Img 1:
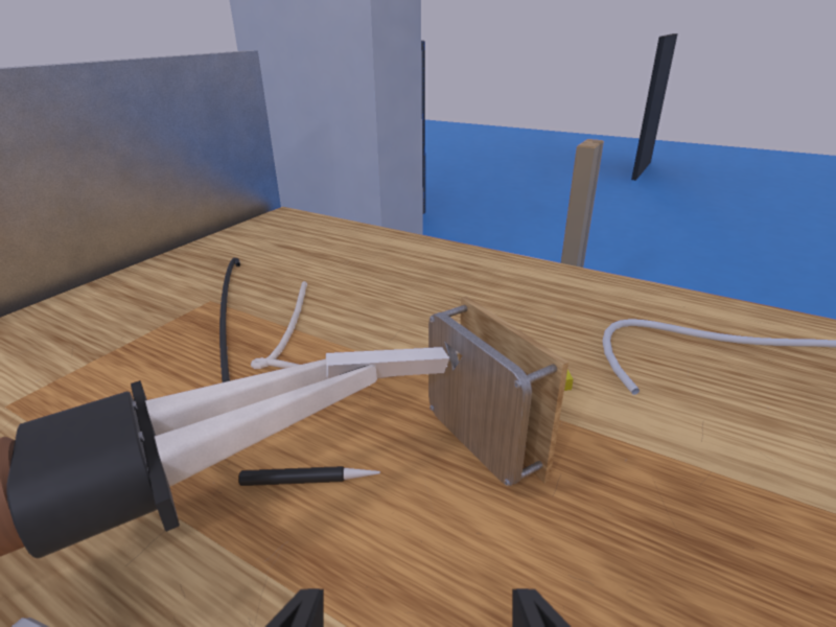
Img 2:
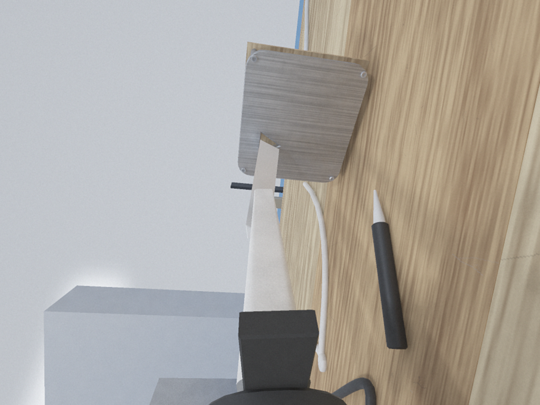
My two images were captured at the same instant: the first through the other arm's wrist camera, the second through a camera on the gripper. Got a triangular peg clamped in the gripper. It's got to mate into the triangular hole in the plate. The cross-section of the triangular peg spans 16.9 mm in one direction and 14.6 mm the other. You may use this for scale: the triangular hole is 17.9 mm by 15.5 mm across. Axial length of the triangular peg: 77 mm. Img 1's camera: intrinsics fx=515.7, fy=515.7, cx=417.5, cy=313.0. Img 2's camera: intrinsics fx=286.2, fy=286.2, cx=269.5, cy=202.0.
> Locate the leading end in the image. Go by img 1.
(445, 359)

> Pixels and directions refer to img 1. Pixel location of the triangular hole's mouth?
(453, 356)

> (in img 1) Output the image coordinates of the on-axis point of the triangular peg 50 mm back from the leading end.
(369, 363)

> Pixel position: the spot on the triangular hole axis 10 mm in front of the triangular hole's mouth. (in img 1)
(440, 361)

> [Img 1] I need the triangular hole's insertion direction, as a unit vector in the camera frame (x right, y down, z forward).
[0.85, -0.27, 0.46]

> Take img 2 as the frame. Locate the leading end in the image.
(266, 147)

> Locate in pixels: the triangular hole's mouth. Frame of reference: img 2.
(266, 144)

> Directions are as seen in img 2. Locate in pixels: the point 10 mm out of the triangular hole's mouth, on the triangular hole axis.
(267, 150)

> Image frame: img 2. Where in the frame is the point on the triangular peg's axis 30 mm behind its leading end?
(262, 176)

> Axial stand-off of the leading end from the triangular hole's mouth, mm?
6.3 mm

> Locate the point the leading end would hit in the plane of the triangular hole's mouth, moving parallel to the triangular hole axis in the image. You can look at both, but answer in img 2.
(266, 144)

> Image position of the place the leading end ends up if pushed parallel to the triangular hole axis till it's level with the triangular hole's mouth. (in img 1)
(453, 356)

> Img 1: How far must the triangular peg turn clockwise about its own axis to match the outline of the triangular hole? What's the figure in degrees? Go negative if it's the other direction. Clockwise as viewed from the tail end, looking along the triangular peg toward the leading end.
7

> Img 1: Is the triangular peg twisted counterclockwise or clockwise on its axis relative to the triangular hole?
Counterclockwise

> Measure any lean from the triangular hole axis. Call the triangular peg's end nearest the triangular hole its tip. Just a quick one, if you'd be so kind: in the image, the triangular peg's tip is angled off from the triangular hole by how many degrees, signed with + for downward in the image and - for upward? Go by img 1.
+17°

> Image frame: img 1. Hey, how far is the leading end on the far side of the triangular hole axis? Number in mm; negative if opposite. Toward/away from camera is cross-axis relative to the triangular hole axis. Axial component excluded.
-0.1

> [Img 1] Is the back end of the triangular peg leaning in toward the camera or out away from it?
away

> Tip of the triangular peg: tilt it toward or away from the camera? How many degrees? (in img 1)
Away, 11°

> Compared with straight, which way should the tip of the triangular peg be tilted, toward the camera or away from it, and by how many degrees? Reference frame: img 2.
Away from the camera, 18°

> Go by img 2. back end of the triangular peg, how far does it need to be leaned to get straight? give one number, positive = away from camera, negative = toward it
-18°
